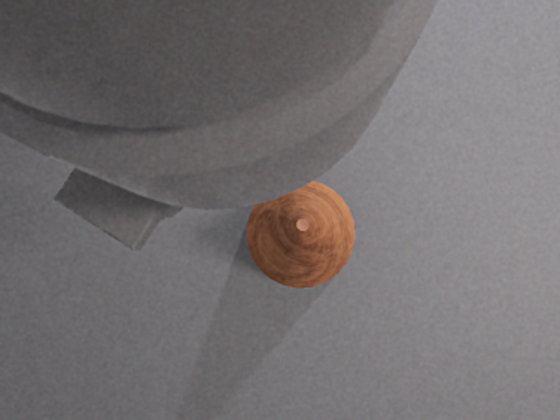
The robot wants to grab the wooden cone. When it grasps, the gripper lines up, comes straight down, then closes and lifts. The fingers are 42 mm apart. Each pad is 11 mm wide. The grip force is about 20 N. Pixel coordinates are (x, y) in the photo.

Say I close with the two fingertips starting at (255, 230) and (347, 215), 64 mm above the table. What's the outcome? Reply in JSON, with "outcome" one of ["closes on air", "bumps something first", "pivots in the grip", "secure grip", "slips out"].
{"outcome": "secure grip"}
